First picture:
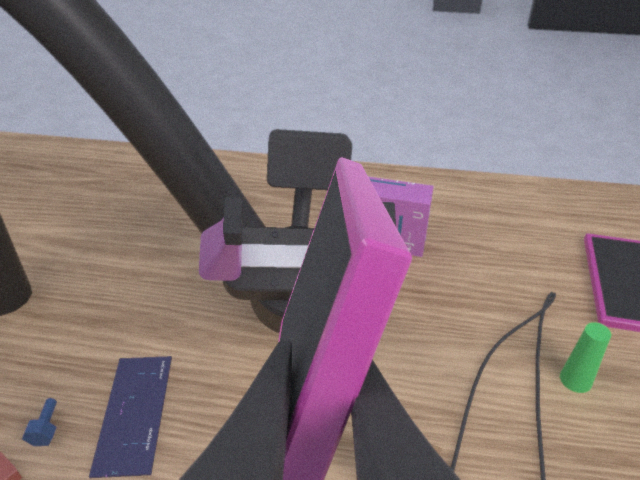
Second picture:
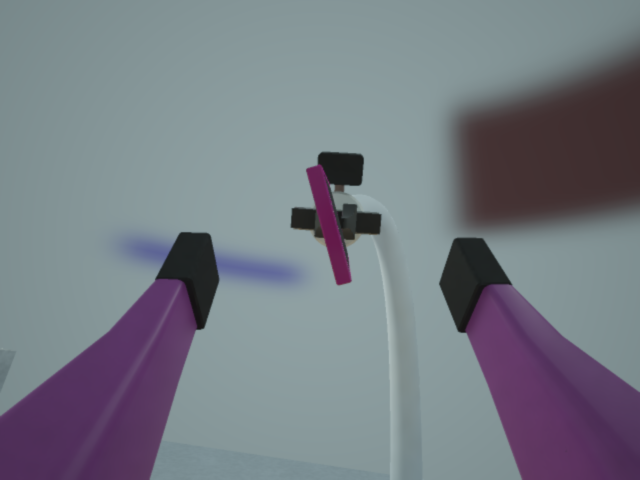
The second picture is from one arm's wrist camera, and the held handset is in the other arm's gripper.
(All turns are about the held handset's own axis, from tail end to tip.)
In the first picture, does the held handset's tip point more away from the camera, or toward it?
Away
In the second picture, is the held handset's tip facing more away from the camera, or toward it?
Toward
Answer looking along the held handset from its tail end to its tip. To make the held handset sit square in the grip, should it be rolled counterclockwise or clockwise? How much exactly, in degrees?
19° counterclockwise
